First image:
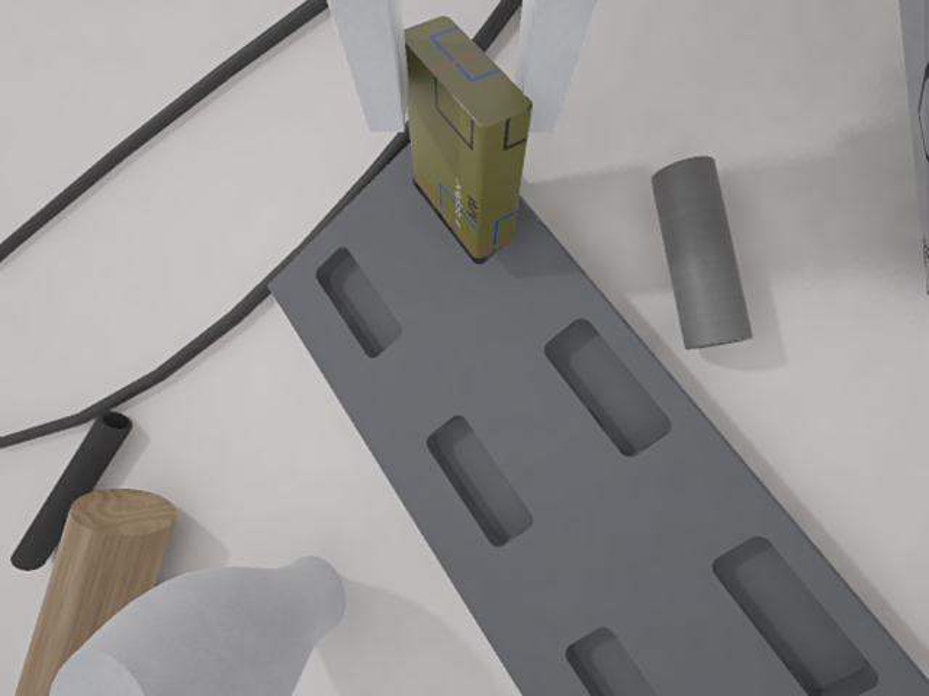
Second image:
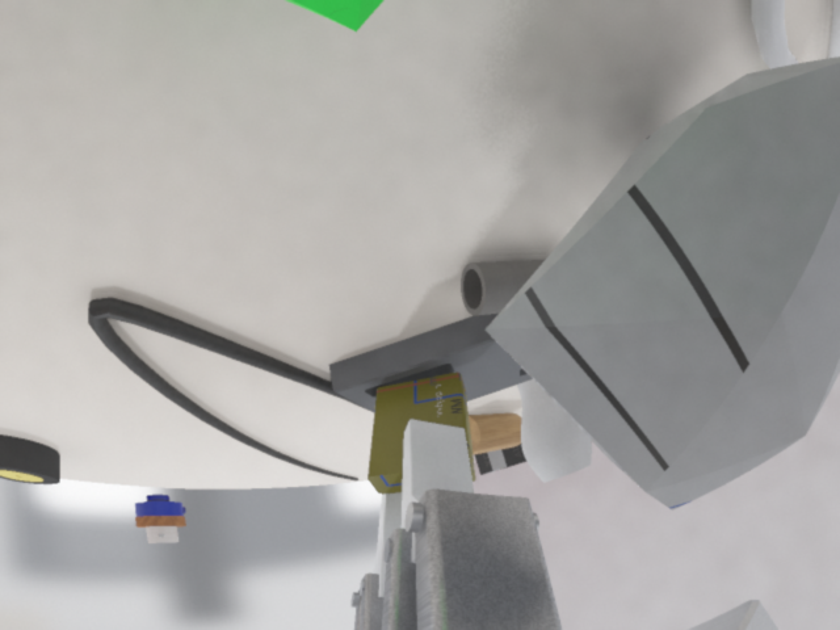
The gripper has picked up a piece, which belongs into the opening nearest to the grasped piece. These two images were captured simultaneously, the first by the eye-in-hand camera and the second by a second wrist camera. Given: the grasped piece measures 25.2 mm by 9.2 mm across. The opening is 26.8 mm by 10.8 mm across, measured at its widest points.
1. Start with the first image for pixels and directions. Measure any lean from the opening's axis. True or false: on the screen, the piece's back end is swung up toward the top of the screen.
True

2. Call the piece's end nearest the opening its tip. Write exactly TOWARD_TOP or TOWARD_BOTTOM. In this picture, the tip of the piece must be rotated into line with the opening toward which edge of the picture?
TOWARD_TOP

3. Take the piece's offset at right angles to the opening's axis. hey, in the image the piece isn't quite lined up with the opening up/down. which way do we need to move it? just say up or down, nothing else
up

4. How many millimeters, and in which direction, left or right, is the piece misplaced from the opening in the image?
1.6 mm, right

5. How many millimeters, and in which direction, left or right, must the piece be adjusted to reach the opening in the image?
1.6 mm, left

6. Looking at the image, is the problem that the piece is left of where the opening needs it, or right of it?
It's right of it.

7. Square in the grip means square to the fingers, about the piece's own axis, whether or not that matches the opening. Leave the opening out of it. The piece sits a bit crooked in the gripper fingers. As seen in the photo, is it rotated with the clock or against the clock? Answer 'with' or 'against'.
against

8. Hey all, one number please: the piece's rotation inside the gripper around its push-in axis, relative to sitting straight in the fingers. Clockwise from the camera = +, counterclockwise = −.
-32°

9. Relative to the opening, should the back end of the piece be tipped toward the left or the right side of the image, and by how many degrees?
Toward the left side, 19 degrees

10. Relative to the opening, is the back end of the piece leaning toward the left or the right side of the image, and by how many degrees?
Toward the right side, 19 degrees
